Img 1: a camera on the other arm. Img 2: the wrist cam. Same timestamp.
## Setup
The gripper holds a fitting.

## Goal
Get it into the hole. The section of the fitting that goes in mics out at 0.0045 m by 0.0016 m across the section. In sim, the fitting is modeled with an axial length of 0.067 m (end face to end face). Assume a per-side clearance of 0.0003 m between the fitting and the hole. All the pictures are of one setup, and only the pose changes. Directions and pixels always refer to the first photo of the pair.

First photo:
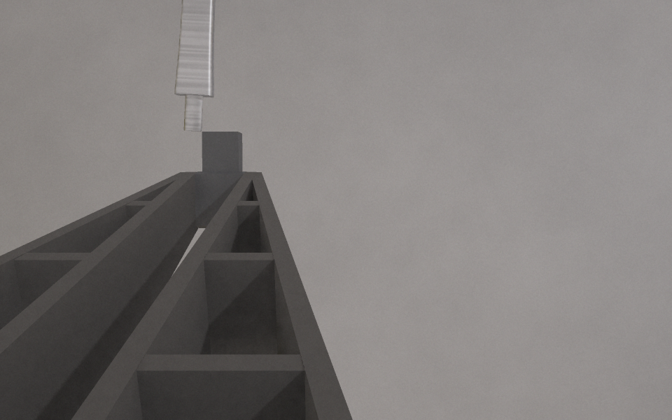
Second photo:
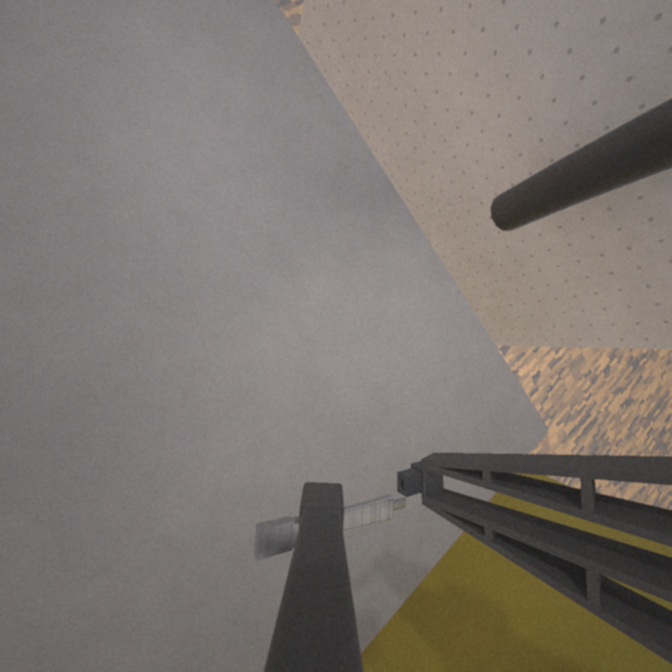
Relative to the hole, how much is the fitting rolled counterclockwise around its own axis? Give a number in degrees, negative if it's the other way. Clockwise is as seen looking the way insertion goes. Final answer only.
-1
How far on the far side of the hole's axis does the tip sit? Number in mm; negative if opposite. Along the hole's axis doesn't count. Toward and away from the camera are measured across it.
-0.5
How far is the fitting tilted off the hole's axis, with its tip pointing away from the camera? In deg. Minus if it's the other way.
0

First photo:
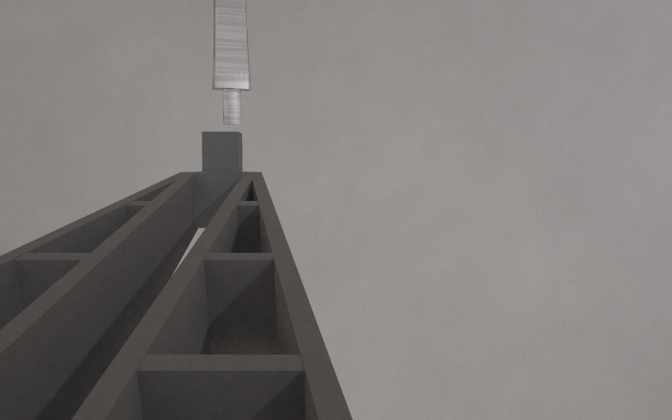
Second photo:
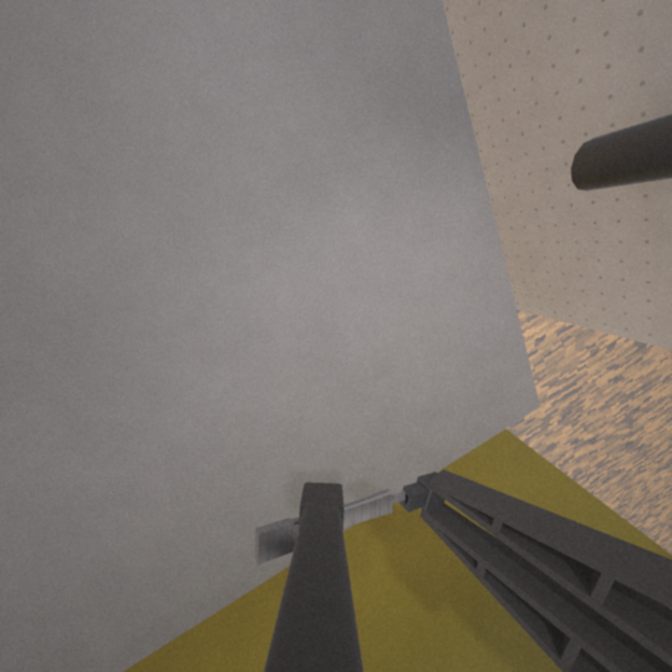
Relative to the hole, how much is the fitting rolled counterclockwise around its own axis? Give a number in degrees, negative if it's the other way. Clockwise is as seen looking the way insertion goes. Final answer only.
18
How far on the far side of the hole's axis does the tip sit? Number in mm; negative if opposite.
-0.6
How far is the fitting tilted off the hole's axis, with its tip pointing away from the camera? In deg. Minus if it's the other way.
0
